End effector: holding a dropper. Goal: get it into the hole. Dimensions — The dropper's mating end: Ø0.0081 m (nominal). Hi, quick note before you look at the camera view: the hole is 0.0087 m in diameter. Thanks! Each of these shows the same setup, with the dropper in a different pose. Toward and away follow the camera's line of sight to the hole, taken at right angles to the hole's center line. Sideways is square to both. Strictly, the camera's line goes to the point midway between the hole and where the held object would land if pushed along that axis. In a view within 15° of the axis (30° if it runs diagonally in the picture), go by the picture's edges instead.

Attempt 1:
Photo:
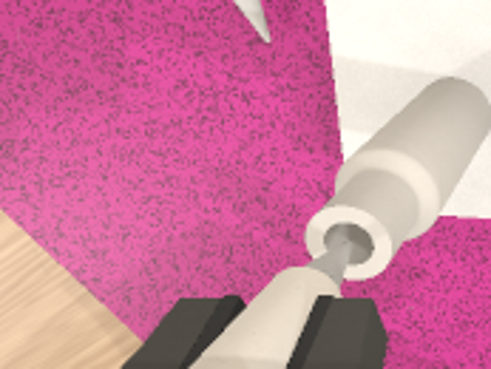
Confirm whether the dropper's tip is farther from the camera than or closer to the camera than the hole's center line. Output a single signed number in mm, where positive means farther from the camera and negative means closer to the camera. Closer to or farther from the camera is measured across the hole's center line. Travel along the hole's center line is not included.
0.0
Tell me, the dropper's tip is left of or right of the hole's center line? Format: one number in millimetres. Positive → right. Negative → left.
0.0
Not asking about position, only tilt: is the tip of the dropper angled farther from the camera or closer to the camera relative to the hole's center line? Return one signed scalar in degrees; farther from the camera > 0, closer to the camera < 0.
0

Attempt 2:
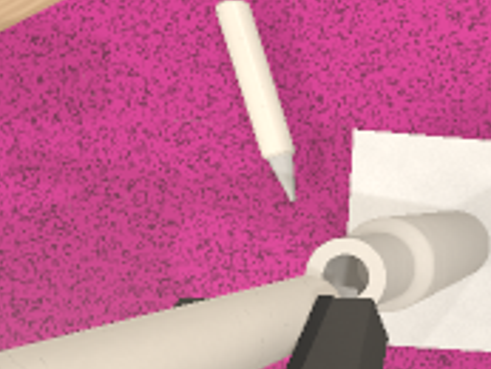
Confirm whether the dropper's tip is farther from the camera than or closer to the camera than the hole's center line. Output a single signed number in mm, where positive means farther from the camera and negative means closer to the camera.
-2.6
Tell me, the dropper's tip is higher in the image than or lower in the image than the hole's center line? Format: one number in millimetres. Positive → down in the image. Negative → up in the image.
3.2
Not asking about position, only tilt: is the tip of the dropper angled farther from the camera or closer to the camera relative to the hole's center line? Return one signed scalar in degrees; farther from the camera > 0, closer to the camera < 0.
0

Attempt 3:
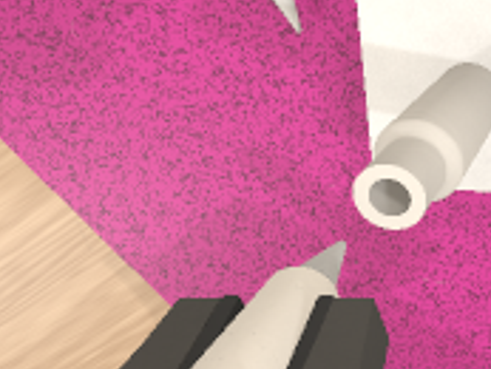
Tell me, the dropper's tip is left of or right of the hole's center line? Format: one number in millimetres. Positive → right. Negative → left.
-1.3

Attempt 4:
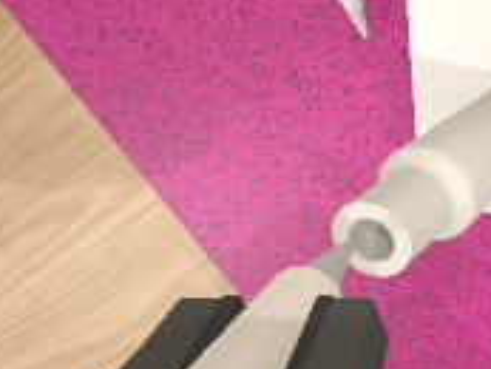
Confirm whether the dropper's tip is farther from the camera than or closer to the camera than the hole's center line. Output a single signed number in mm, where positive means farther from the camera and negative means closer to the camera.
3.3
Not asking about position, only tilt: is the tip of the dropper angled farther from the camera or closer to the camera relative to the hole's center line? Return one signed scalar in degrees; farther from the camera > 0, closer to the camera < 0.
8

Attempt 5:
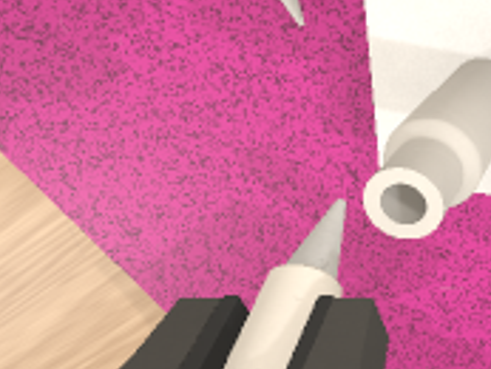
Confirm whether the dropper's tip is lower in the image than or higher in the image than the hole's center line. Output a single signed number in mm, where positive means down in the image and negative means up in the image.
-6.0
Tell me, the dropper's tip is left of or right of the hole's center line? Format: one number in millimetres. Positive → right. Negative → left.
-6.0
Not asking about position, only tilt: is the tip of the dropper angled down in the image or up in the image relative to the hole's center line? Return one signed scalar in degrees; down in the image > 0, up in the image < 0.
-24
